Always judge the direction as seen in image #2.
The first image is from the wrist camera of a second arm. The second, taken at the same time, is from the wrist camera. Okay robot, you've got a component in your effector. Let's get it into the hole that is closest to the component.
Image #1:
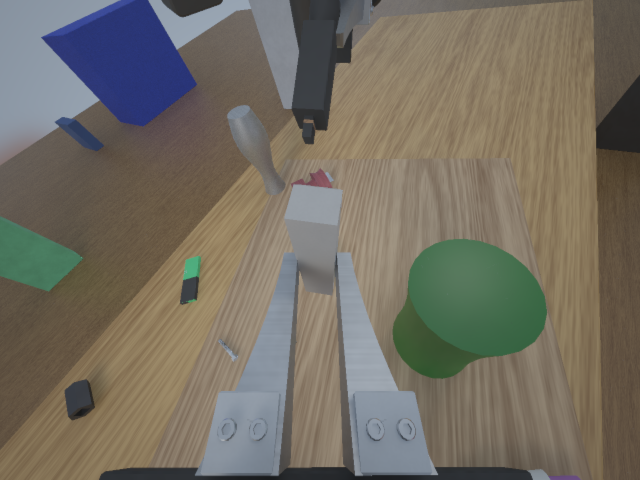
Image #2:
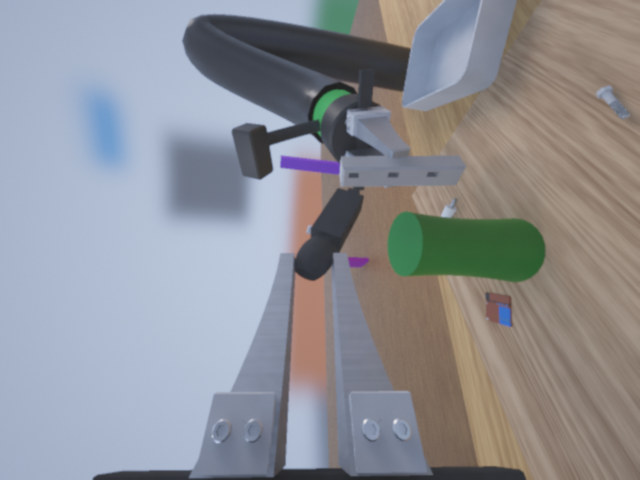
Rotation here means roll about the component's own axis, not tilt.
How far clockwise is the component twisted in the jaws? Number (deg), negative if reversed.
0

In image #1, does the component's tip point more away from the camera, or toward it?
Toward
